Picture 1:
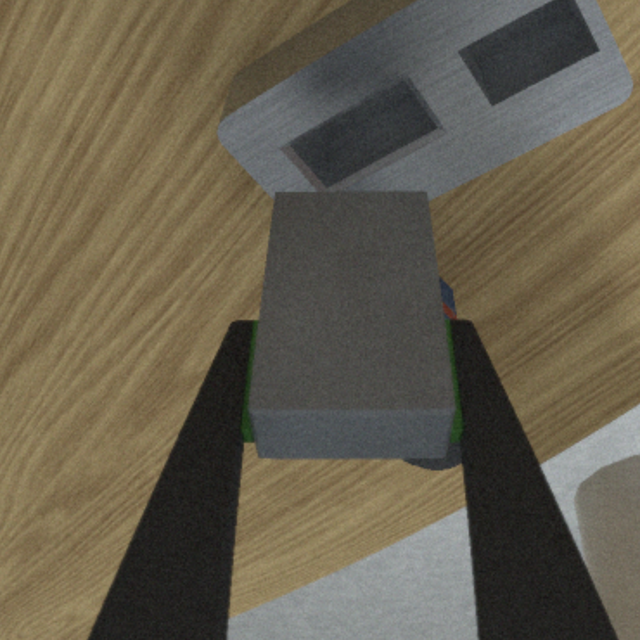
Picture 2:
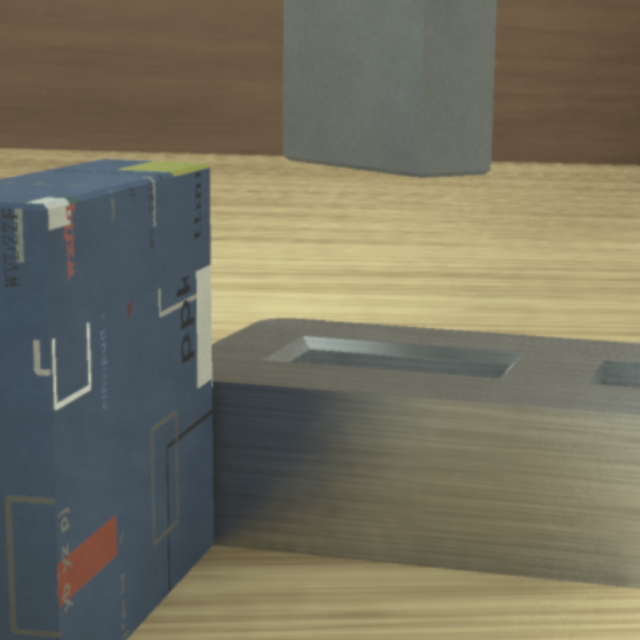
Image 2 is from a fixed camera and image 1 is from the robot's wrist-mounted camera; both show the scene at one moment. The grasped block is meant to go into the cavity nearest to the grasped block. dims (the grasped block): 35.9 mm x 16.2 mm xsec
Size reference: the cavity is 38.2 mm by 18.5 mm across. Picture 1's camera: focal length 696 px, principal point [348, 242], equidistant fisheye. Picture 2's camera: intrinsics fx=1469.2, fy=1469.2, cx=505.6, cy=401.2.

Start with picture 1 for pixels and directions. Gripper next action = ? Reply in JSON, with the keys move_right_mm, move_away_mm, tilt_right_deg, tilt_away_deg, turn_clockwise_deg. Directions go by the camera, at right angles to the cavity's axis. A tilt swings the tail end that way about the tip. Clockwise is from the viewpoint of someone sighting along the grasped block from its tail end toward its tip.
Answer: {"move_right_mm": 3.5, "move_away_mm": -0.6, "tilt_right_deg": 0, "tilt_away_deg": 0, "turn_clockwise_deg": -33}
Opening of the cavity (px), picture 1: [363, 140]
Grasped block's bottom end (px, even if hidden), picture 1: [351, 216]
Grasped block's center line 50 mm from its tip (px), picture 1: [351, 380]
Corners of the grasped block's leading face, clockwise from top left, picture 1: [278, 192], [423, 192], [419, 238], [282, 239]
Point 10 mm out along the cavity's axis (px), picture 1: [364, 160]
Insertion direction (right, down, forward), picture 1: [0.00, -0.66, 0.75]
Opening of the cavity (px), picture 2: [396, 356]
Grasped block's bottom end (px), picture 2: [384, 167]
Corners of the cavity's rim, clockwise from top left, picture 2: [276, 358], [309, 338], [511, 353], [492, 375]
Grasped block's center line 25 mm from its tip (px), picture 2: [387, 18]
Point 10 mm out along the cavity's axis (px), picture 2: [398, 300]
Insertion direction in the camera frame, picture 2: [-0.04, 0.97, 0.24]
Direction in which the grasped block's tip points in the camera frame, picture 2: [-0.04, 0.97, 0.24]
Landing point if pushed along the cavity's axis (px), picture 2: [381, 353]
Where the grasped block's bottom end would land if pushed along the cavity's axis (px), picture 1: [350, 142]
